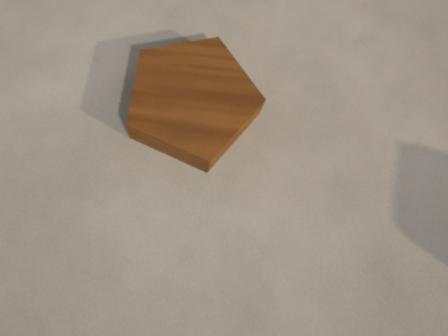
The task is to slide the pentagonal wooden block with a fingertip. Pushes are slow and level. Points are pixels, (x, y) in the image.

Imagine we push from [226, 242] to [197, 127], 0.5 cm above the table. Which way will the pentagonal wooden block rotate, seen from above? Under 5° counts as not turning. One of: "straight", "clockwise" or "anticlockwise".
straight

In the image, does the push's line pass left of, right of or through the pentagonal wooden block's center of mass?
Through it
